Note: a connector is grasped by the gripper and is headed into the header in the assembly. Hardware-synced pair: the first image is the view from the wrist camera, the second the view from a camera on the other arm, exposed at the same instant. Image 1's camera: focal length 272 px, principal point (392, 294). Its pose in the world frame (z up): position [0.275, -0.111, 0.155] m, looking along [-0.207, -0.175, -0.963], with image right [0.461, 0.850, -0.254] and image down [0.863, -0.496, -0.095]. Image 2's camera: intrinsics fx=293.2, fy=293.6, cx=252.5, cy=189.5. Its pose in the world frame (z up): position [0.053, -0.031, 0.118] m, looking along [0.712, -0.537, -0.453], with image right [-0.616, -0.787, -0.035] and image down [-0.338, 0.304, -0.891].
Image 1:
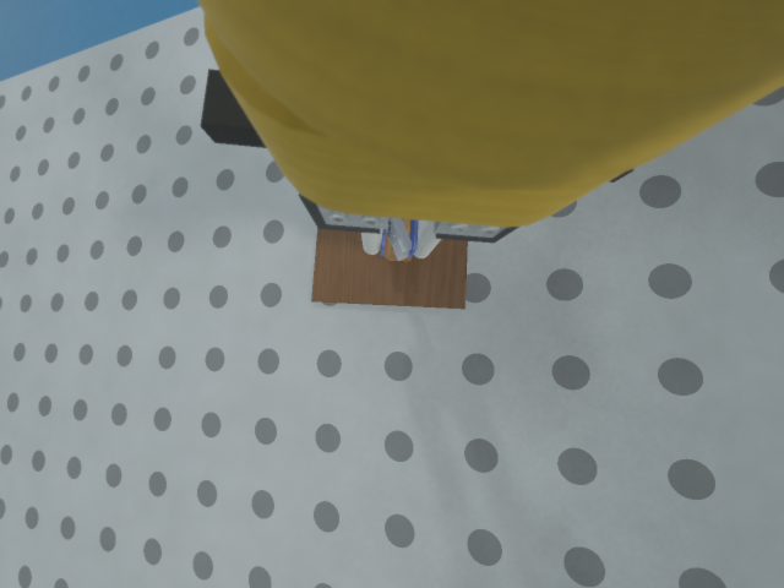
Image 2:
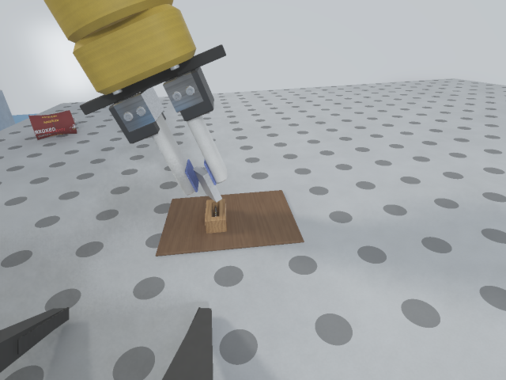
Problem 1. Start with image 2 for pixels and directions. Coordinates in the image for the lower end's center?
(213, 196)
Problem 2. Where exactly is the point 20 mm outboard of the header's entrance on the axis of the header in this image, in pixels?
(212, 183)
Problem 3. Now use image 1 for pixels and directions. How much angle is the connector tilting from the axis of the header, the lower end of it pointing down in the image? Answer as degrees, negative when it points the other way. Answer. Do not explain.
0.0
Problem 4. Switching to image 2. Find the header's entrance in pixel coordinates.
(215, 208)
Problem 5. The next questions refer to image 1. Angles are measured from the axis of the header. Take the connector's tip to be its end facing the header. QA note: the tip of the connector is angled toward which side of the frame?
Left
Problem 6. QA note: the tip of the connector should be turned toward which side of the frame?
Right
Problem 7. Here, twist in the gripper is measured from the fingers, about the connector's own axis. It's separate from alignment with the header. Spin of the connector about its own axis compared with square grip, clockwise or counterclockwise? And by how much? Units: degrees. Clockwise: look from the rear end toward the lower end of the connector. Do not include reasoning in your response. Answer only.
counterclockwise, 25.1°
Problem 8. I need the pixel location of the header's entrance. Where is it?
(397, 231)
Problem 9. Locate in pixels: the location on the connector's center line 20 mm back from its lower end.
(398, 229)
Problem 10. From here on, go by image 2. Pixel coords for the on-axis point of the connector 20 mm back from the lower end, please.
(202, 173)
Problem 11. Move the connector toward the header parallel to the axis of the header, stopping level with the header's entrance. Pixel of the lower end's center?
(214, 203)
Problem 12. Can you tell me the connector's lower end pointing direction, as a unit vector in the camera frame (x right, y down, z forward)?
[0.35, 0.81, 0.47]
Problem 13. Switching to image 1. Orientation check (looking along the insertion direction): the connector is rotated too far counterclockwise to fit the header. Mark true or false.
True
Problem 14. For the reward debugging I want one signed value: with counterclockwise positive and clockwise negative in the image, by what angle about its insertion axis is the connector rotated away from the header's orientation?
25.1°
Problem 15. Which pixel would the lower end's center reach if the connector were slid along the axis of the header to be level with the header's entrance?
(397, 244)
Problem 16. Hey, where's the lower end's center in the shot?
(395, 241)
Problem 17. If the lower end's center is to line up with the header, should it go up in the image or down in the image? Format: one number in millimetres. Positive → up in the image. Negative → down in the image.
7.9
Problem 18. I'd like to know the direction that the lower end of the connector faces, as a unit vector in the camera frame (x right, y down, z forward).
[-0.07, 0.10, 0.99]
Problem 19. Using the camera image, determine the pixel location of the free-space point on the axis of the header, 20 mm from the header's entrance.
(387, 217)
